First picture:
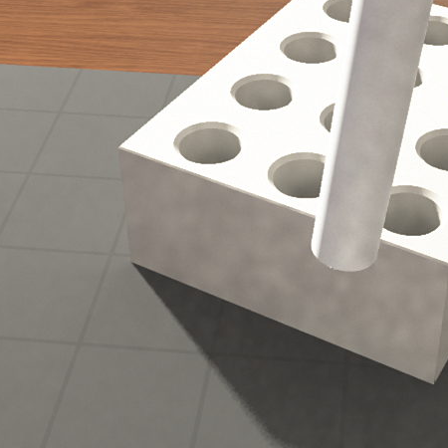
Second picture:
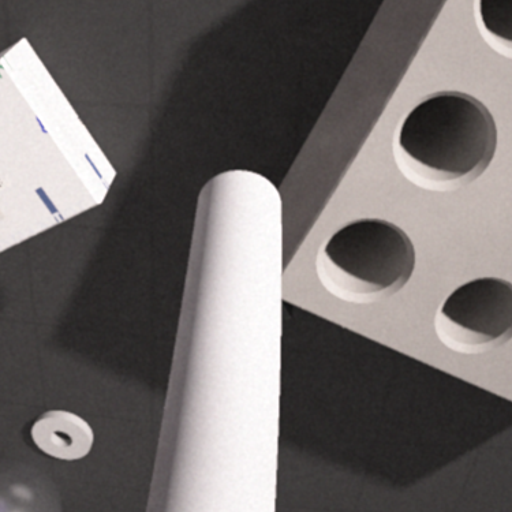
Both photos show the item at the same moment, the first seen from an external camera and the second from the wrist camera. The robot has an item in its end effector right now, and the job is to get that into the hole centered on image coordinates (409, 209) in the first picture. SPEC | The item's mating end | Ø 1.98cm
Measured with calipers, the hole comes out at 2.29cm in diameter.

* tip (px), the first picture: (343, 251)
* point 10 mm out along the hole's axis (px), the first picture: (411, 185)
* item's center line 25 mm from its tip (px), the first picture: (356, 185)
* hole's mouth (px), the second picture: (365, 262)
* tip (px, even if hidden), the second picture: (239, 203)
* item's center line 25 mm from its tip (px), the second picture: (234, 270)
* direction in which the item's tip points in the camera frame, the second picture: [0.18, -0.55, 0.82]
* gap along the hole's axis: 10 mm
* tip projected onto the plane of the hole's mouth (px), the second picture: (242, 184)
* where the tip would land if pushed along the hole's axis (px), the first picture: (342, 276)
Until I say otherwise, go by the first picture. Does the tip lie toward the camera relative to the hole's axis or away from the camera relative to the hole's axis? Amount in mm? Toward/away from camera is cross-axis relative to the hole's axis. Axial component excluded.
35 mm toward
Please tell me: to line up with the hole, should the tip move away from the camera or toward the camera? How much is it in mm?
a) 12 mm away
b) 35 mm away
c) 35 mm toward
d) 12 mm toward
b
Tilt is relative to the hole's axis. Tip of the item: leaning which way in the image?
Left
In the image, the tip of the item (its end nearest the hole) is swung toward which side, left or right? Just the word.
left
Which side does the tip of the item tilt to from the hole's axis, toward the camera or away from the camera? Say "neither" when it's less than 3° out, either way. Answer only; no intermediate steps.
neither
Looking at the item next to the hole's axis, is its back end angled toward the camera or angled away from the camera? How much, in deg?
2° away
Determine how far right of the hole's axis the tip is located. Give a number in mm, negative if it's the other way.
-19
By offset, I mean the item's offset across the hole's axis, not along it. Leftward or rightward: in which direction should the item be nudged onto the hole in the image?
Rightward
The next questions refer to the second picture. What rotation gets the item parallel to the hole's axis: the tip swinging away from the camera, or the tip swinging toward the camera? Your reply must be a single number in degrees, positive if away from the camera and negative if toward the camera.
6
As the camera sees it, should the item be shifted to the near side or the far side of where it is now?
the far side
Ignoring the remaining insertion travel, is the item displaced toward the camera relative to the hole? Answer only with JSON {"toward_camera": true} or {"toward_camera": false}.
{"toward_camera": true}
